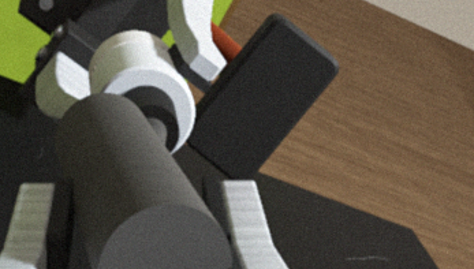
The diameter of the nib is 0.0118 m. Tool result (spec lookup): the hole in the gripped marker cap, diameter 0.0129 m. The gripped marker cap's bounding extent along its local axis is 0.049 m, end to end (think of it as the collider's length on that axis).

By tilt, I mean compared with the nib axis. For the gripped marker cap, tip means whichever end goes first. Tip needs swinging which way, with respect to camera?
Toward the camera.

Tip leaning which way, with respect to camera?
Away from the camera.

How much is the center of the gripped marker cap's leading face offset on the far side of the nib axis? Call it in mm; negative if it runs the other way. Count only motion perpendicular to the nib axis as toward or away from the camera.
-4.1

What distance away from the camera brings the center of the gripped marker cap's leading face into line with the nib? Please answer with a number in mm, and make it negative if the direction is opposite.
4.1

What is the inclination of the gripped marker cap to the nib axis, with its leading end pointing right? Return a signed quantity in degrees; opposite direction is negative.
-6

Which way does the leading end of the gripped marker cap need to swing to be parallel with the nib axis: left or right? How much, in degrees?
right, 6°
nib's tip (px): (153, 147)
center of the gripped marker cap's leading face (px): (102, 137)
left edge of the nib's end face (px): (143, 149)
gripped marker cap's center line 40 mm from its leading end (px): (149, 237)
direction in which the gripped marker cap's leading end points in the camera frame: [-0.20, -0.10, 0.97]
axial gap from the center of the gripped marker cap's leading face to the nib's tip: 1.0 mm
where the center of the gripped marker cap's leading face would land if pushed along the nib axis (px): (101, 135)
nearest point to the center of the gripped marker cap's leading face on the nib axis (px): (154, 149)
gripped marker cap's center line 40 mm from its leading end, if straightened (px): (117, 257)
